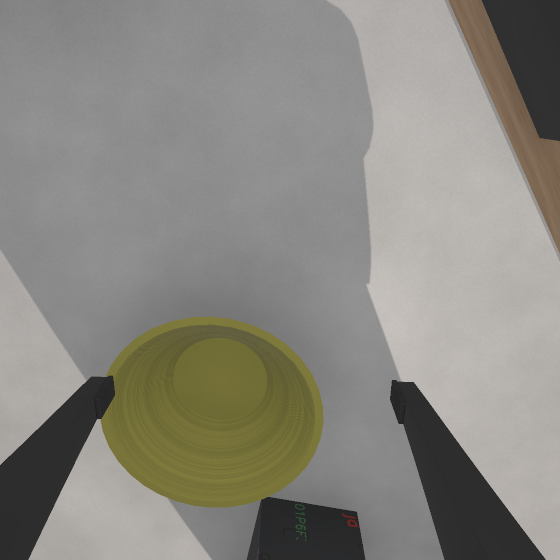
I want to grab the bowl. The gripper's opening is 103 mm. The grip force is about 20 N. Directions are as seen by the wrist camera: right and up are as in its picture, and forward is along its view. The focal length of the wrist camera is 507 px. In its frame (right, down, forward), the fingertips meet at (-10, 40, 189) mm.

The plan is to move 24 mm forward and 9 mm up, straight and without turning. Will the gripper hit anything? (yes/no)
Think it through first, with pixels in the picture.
Path of the gripper's tip: (252, 387) to (256, 354)
Height above the table: 55 mm to 30 mm
After 19 mm, a finger hits the bowl at (128, 356).
Answer: yes

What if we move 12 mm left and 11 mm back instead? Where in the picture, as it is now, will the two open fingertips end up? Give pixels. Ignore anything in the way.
(69, 391) and (362, 396)

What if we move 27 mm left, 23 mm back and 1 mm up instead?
(10, 397) and (324, 402)
